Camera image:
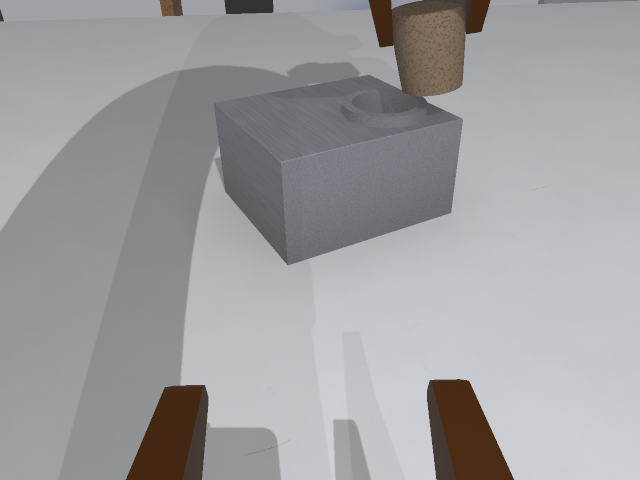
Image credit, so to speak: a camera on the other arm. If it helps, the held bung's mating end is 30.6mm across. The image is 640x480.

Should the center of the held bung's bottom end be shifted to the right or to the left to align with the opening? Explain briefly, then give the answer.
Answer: Bottom at [431, 86], opening at [384, 101]
Gap along the axis ≈ 8.0 mm
Pushed straight in, it lands at [430, 103]
Its miss has a component of 45.6 px to the right
Scale that way ≈ 2.15 px/mm
Offset = 45.6 / 2.15 = 21.2 mm
Answer: left

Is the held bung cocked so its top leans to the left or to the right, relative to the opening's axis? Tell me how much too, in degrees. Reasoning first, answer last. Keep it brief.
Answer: Bottom at [431, 86]
30 mm back along its center line: [427, 17]
If it were straight, that would be at [438, 16]
The difference has a component of 10.4 px to the left
At about 2.36 px/mm, that's 10.4 / 2.36 = 4.4 mm
Its top leans asin(4.4 / 30) = 8° that way, so its bottom points to the right
Answer: left, 8°
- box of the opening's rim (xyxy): [352, 91, 417, 113]
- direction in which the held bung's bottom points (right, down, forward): [0.16, 0.84, 0.53]
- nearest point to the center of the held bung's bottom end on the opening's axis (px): [385, 85]
